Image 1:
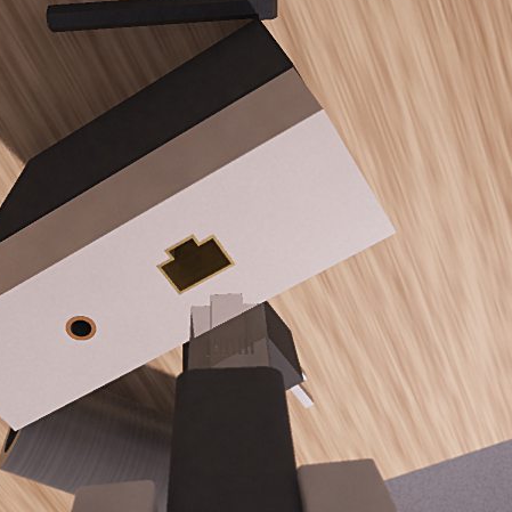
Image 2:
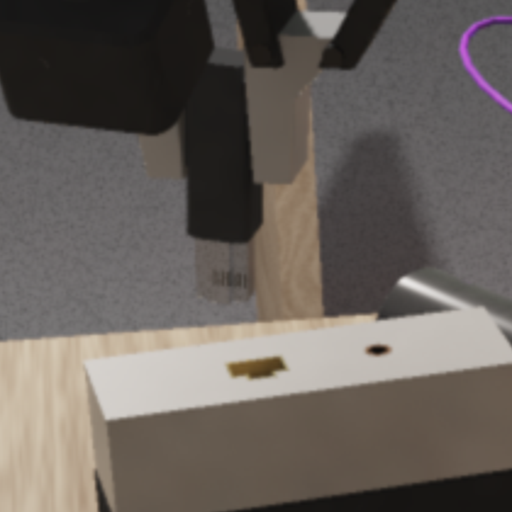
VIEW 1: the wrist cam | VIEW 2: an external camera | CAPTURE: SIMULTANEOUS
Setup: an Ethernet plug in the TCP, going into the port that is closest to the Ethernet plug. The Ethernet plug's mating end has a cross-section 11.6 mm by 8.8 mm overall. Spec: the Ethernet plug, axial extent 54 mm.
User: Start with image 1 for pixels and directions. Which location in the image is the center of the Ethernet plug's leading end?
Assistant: (228, 319)
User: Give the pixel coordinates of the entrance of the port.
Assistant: (196, 265)
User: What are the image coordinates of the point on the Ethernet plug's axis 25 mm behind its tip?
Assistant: (234, 478)
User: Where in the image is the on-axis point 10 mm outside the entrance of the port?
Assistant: (197, 300)
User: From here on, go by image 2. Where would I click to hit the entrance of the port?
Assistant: (256, 366)
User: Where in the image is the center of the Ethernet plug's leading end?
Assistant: (225, 294)
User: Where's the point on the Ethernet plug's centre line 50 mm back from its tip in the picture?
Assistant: (224, 74)
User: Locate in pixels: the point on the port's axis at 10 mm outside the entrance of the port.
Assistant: (253, 326)
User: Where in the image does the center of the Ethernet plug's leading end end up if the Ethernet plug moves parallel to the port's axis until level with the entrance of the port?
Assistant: (231, 370)
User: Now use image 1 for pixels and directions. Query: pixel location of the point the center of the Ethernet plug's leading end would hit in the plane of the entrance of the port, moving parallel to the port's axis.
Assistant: (220, 250)
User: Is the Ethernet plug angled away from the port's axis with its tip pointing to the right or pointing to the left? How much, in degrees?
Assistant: Right, 3.4°
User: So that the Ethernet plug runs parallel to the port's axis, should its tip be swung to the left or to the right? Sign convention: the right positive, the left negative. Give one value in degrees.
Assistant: -3.4
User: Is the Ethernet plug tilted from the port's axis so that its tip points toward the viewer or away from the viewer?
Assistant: Toward
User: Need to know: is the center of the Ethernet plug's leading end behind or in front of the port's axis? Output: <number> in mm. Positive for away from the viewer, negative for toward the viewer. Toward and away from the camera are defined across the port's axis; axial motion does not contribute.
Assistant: -2.9
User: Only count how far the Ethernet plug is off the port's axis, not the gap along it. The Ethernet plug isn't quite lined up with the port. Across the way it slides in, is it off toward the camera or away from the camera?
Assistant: toward
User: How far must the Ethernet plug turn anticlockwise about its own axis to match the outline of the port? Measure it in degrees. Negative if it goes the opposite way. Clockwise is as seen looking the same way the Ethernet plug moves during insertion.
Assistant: 27.5
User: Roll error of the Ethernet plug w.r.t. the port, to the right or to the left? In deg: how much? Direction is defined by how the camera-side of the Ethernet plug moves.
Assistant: Right, 27.5°
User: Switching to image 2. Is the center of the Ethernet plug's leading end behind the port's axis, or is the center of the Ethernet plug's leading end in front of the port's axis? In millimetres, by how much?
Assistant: In front, 1.3 mm
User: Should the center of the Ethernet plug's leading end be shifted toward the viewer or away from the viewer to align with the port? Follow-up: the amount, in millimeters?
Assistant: Away, 1.3 mm
